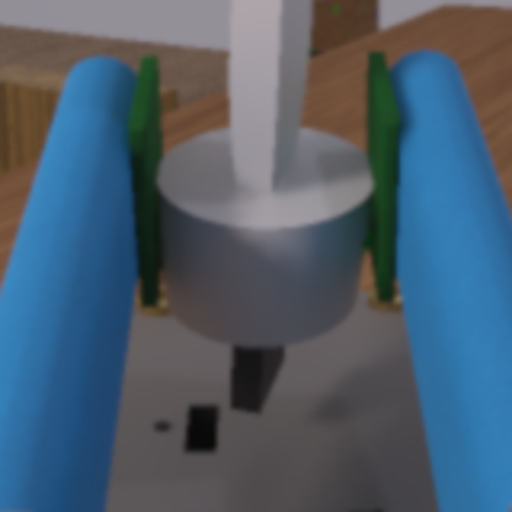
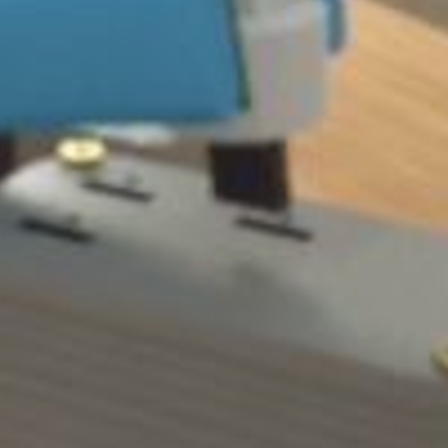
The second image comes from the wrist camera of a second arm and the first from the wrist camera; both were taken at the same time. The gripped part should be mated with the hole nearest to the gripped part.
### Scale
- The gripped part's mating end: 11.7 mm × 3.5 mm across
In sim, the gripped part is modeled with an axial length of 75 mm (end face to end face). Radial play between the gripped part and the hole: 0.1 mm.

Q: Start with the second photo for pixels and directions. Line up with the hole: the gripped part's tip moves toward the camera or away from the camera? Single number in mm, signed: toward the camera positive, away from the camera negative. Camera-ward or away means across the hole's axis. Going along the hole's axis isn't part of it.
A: -5.8
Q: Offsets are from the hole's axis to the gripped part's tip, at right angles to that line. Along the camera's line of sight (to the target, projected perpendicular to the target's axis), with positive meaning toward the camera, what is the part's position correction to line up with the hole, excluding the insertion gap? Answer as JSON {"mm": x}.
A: {"mm": -5.8}
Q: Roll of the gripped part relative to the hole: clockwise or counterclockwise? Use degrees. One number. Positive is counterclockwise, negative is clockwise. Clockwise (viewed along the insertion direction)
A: -14
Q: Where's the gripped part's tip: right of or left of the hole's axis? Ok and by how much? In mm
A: left, 3.1 mm
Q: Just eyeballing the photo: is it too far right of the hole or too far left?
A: It's too far left.
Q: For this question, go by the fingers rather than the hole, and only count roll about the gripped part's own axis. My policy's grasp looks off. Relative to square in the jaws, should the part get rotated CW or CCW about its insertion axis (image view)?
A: CCW
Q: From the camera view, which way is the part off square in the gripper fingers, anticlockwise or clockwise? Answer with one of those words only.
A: clockwise
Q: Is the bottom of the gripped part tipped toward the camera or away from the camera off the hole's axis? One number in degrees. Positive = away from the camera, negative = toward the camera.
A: -1
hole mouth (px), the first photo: [202, 428]
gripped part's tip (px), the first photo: [257, 385]
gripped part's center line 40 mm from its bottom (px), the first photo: [271, 64]
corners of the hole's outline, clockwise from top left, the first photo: [188, 405], [219, 405], [216, 452], [183, 452]
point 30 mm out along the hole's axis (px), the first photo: [194, 190]
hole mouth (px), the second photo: [273, 228]
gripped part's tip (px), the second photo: [252, 204]
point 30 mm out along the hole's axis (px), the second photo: [284, 27]
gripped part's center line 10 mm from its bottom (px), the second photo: [244, 136]
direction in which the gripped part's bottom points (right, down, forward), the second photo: [0.16, 0.84, 0.52]
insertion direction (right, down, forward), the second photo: [0.02, 0.83, 0.55]
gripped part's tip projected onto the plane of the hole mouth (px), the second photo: [250, 243]
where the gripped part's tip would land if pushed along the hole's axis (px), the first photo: [258, 429]
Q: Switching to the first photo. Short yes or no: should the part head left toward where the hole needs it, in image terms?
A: Yes
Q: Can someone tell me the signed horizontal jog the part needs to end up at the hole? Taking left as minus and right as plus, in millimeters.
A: -6.6 mm
